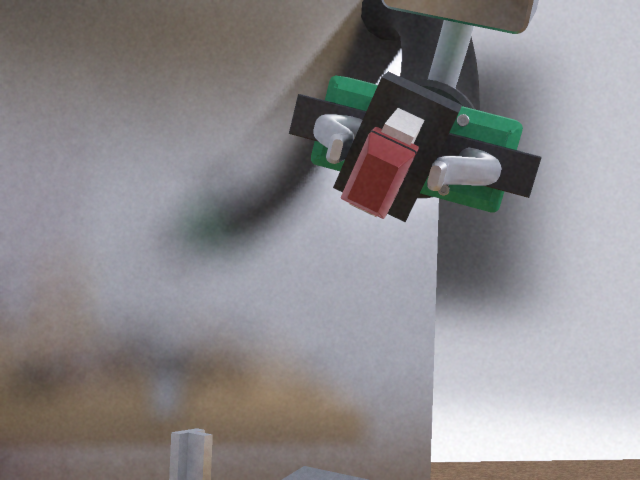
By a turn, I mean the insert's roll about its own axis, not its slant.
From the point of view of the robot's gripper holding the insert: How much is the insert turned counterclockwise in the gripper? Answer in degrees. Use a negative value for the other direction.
+10.6
